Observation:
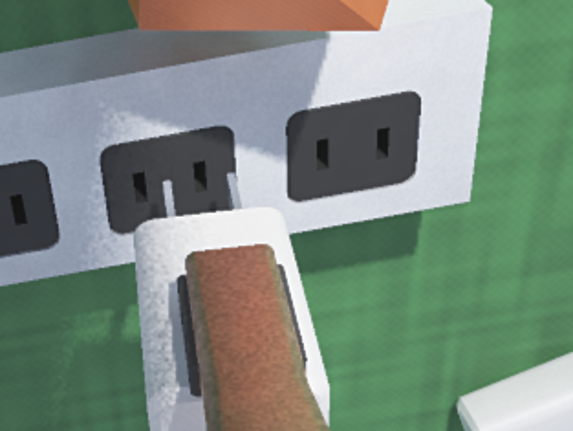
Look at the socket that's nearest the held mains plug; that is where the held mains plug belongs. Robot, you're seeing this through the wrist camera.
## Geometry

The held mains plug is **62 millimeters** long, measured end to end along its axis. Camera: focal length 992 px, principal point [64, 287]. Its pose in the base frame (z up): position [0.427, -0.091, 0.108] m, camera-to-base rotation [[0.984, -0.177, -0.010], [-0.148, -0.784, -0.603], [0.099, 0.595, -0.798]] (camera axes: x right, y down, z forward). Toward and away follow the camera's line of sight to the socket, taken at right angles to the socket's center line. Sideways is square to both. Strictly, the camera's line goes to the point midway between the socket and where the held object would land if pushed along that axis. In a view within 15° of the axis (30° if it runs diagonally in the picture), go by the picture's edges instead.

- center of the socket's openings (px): [170, 182]
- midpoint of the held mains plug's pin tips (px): [199, 188]
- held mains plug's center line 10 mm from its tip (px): [204, 219]
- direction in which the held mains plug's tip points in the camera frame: [0.00, -0.67, 0.74]
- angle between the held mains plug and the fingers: 0.0 degrees
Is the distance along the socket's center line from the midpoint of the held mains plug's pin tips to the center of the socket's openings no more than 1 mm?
no
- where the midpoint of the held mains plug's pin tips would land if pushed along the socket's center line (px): [191, 170]
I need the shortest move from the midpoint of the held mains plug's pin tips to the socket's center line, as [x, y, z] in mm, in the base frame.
[-4.7, -1.9, 0.0]
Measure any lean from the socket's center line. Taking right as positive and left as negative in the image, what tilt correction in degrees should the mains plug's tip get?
-7.2°
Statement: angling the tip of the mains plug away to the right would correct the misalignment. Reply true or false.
false
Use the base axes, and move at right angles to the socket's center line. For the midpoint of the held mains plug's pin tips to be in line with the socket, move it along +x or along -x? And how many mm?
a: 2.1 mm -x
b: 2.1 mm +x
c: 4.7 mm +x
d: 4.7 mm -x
d
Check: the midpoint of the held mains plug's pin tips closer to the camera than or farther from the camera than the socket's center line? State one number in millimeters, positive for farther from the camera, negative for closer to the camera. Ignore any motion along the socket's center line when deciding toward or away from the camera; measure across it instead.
-0.8
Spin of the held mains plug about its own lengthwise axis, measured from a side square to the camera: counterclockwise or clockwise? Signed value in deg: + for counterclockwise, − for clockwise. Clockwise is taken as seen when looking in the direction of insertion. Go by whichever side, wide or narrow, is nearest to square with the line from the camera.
-4.7
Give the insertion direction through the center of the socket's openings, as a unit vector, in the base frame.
[0.00, 0.00, -1.00]
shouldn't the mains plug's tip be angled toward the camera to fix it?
no
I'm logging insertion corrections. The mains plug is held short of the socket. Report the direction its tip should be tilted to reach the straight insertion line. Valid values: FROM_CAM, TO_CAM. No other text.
FROM_CAM
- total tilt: 7.7 degrees
